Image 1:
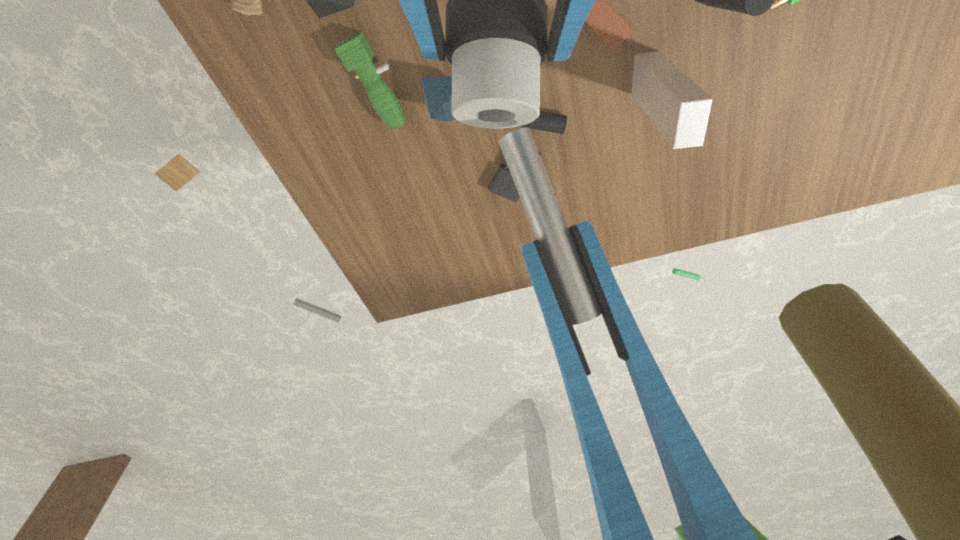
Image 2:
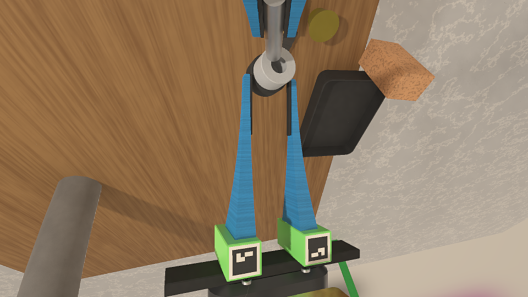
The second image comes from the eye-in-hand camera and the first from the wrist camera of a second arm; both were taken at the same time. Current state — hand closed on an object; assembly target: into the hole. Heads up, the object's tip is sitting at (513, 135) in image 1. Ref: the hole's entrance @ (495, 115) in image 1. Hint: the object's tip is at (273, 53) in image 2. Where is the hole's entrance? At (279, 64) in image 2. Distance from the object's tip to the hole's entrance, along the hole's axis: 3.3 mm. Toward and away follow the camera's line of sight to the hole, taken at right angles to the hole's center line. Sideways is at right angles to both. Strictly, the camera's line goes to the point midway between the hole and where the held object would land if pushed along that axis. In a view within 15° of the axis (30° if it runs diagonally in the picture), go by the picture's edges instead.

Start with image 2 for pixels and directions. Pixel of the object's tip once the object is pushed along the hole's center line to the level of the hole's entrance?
(271, 56)
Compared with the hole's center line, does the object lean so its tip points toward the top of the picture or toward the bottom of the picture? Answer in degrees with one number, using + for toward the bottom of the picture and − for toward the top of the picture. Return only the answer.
15
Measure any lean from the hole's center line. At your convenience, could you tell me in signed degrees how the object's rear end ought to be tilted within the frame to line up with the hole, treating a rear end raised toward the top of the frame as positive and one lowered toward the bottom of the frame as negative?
-15°
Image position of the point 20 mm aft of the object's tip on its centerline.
(273, 34)
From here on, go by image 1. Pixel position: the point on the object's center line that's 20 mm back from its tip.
(544, 214)
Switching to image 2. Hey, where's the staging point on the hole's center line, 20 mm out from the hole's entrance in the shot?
(296, 49)
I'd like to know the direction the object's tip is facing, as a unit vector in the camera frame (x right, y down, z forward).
[0.01, 0.03, 1.00]
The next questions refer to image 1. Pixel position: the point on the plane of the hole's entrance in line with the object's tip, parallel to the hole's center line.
(514, 121)
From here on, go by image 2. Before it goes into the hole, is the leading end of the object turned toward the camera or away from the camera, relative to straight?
away
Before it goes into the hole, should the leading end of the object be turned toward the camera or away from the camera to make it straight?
toward
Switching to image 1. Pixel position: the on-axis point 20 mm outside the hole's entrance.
(494, 204)
